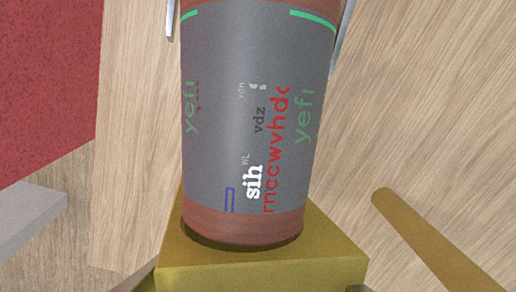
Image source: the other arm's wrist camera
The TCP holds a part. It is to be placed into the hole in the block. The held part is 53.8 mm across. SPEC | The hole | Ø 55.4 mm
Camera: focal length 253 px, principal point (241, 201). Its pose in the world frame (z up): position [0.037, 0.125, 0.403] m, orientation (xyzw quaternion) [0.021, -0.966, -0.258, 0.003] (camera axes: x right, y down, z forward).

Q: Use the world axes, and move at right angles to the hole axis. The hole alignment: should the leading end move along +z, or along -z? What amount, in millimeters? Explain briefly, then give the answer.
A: Move right ≈ -0.4 mm, along [-1.00, -0.02, 0.01]
Move farther from the camera ≈ 6.4 mm, along [-0.02, 0.12, -0.99]
z: -0.4 × 0.01 + 6.4 × -0.99 = -6.3 mm
Answer: 6.3 mm -z
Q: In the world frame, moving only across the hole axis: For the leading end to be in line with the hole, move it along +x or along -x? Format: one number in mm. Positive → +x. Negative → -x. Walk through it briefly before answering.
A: Move right ≈ -0.4 mm, along [-1.00, -0.02, 0.01]
Move farther from the camera ≈ 6.4 mm, along [-0.02, 0.12, -0.99]
x: -0.4 × -1.0 + 6.4 × -0.02 = 0.3 mm
Answer: 0.3
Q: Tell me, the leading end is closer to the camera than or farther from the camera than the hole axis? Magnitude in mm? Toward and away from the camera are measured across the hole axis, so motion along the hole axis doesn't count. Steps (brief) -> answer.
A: Leading end at (242, 217), hole at (241, 218)
Gap along the axis ≈ 3.4 mm
Pushed straight in, it lands at (242, 224)
Its miss has a component of 6.1 px closer to the camera
Scale that way ≈ 0.95 px/mm
Offset = 6.1 / 0.95 = 6.4 mm
Answer: 6.4 mm closer
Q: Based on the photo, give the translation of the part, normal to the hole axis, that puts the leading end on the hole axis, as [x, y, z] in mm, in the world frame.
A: [0.3, 0.8, -6.4]
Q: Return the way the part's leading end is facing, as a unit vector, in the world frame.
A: [0.03, 0.99, 0.15]
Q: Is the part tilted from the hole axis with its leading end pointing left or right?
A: left
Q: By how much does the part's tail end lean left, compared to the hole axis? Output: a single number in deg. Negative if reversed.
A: -3
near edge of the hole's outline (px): (241, 249)
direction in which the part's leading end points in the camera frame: [-0.07, 0.93, 0.36]
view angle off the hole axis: 64 degrees
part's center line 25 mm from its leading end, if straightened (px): (244, 164)
